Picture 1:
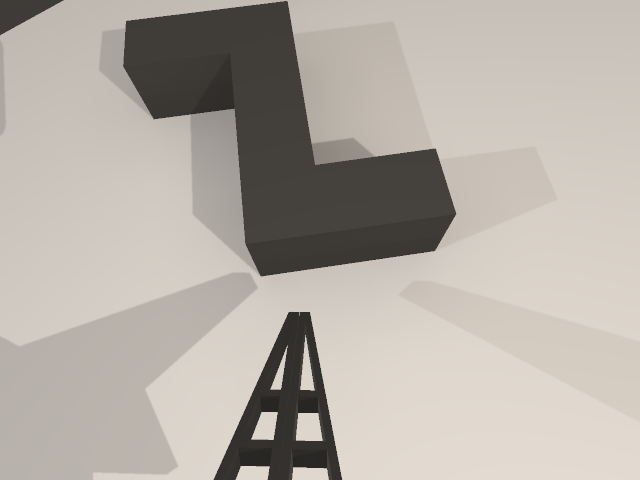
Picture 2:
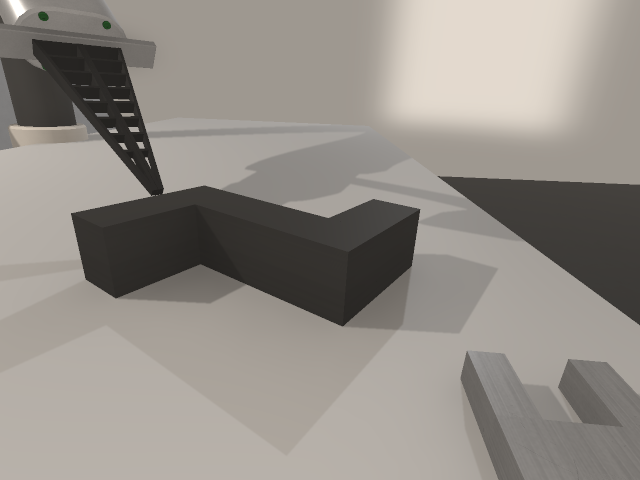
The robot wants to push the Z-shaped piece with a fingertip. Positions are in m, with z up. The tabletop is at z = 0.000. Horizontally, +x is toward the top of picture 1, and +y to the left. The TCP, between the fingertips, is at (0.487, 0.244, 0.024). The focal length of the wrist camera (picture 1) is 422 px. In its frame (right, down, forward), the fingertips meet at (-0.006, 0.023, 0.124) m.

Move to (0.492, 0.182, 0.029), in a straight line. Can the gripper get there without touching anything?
Yes
